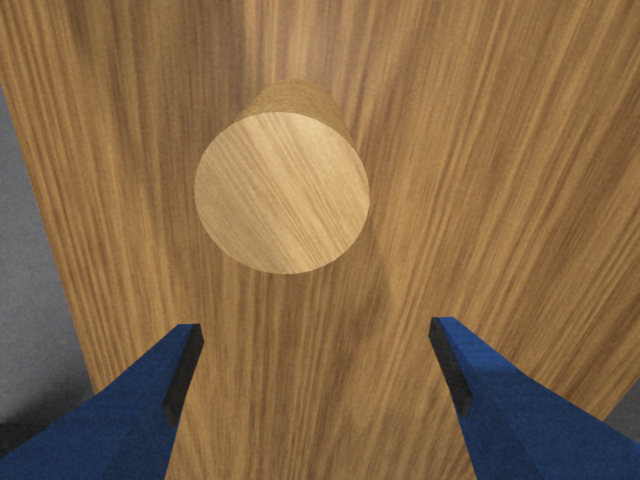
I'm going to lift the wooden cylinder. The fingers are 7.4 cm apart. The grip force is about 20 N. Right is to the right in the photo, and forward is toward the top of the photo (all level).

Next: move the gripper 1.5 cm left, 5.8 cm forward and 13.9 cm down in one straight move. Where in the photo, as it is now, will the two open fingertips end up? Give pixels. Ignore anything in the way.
(222, 88) and (349, 86)

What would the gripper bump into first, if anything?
The wooden cylinder

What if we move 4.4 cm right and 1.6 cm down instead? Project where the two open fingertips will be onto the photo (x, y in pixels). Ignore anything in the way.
(335, 298) and (535, 293)

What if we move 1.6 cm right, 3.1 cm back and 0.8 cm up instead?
(258, 412) and (468, 405)

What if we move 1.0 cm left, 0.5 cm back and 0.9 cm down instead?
(184, 326) and (393, 320)
